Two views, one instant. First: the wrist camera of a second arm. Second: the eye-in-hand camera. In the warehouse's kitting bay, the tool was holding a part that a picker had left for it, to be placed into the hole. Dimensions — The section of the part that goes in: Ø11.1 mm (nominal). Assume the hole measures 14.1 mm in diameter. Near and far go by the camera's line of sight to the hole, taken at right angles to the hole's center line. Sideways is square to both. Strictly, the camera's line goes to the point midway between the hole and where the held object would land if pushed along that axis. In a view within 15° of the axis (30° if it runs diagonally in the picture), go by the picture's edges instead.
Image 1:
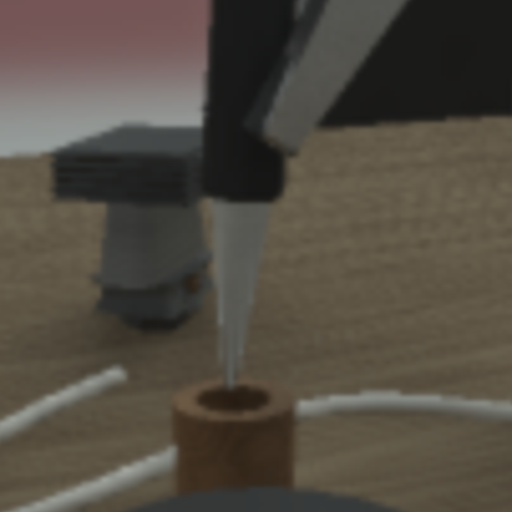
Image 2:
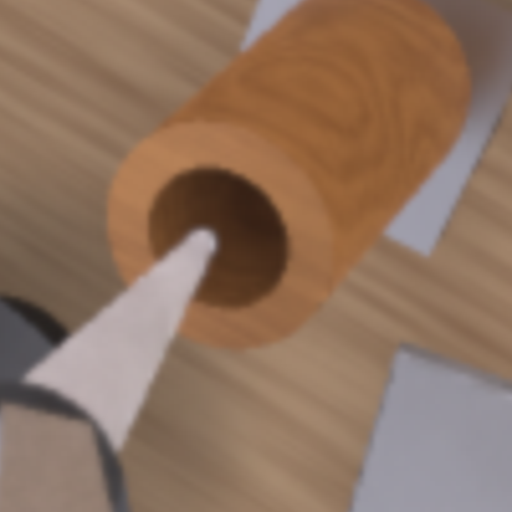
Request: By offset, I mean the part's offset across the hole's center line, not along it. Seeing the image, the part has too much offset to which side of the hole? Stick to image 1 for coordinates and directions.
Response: The left

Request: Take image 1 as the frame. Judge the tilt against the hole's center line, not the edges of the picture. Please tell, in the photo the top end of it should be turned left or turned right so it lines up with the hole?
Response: left

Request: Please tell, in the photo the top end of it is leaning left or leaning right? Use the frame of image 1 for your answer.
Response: right

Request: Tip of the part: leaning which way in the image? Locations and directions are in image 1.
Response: Left
